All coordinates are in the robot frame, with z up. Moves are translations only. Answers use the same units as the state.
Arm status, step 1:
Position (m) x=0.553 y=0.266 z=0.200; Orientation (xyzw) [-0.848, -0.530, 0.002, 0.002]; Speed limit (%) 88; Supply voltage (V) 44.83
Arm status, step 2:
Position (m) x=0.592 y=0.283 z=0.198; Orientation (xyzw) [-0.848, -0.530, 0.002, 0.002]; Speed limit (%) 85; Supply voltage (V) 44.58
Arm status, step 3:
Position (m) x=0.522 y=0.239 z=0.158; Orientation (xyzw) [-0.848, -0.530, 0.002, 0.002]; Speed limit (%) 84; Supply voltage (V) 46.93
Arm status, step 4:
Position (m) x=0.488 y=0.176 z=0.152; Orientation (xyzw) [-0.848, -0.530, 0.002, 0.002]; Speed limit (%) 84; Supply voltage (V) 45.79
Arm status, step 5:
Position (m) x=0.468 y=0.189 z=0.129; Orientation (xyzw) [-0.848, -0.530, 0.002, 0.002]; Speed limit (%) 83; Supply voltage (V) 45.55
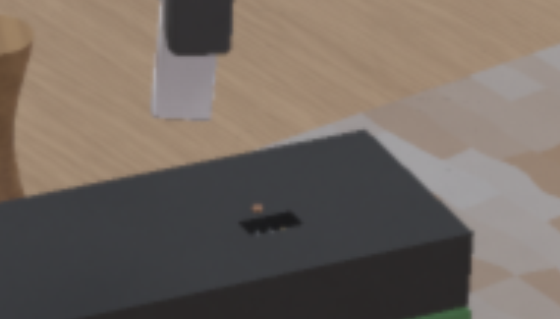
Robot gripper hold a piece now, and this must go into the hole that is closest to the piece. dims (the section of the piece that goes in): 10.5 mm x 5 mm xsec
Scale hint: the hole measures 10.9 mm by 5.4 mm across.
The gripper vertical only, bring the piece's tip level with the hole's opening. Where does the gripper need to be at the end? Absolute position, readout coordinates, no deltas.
x=0.468 y=0.189 z=0.103
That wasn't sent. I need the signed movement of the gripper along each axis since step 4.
x=-0.020 y=0.013 z=-0.023
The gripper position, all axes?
x=0.468 y=0.189 z=0.129
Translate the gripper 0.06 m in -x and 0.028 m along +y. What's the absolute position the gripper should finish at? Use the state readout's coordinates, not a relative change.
x=0.408 y=0.217 z=0.129
